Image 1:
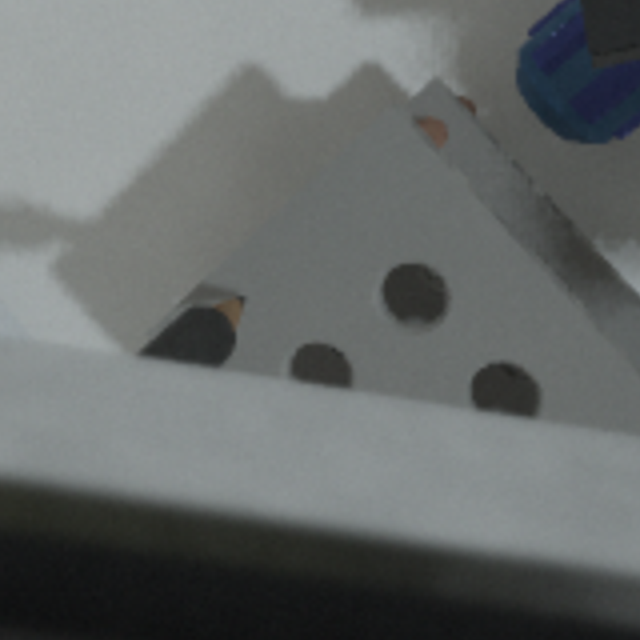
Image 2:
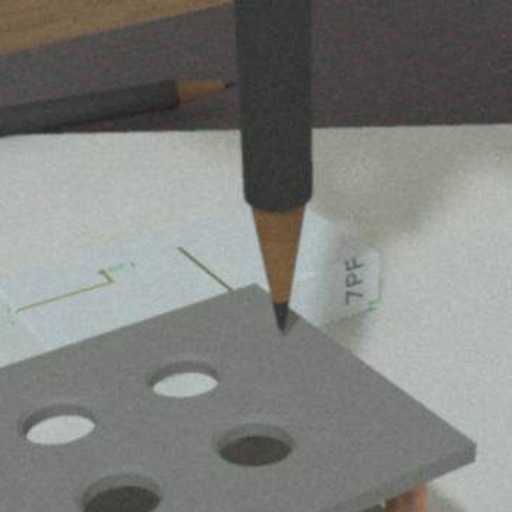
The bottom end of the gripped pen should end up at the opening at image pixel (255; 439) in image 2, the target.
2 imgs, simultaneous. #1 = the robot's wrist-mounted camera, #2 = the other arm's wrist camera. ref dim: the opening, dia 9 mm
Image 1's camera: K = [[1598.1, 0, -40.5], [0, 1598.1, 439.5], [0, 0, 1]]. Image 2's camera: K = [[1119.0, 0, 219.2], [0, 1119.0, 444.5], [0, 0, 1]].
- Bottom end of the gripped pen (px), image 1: (243, 298)
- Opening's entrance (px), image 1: (411, 297)
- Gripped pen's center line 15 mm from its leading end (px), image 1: (214, 327)
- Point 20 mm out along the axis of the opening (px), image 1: (367, 341)
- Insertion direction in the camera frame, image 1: [0.49, -0.34, 0.80]
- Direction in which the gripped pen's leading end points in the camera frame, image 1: [0.40, -0.32, 0.86]
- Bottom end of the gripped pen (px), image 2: (281, 328)
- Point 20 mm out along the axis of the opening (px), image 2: (246, 288)
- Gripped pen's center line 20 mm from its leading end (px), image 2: (278, 193)
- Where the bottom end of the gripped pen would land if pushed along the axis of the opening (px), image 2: (282, 341)
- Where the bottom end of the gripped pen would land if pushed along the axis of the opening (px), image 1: (247, 294)
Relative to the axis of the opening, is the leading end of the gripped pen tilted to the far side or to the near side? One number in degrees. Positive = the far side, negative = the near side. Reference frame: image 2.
6.0
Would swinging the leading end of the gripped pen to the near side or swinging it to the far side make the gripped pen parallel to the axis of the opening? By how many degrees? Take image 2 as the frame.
6.0 degrees to the near side
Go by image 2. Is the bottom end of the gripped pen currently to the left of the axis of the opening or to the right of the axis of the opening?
Right
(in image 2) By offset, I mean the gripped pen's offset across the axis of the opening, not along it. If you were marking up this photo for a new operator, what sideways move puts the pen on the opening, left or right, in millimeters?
Left, 3.9 mm
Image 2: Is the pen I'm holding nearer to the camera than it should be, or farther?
It's farther than it should be.
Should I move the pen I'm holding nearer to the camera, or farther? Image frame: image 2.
I should move it nearer.
